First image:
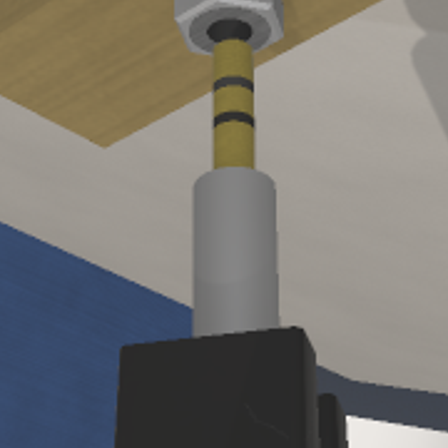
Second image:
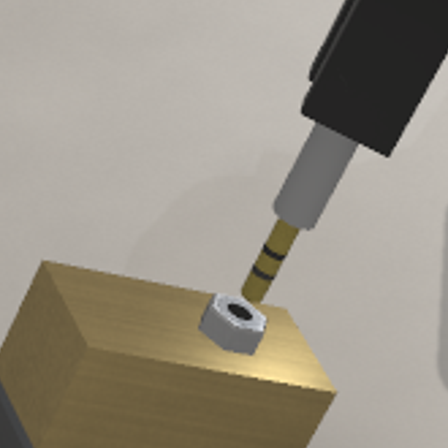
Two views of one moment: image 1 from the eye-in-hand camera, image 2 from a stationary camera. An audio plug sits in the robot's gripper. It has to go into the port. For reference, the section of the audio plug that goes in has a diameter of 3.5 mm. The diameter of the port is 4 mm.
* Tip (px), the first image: (232, 46)
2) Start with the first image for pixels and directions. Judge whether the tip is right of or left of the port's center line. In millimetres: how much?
0 mm
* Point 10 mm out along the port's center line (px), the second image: (270, 253)
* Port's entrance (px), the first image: (229, 31)
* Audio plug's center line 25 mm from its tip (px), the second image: (329, 148)
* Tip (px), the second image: (249, 298)
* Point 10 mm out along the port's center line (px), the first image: (230, 128)
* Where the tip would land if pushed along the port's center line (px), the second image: (243, 311)
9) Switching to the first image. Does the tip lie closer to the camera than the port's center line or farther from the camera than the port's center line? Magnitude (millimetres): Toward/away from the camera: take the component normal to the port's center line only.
Closer, 1 mm
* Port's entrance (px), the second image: (239, 312)
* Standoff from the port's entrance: 2 mm
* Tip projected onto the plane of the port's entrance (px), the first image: (232, 25)
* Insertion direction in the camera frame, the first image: [0.00, -0.82, 0.57]
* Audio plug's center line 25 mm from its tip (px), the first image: (236, 311)
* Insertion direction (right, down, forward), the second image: [-0.40, 0.69, 0.61]
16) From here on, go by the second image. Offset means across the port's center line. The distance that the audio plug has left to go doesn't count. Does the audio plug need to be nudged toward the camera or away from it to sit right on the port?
Toward it
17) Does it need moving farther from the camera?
No.
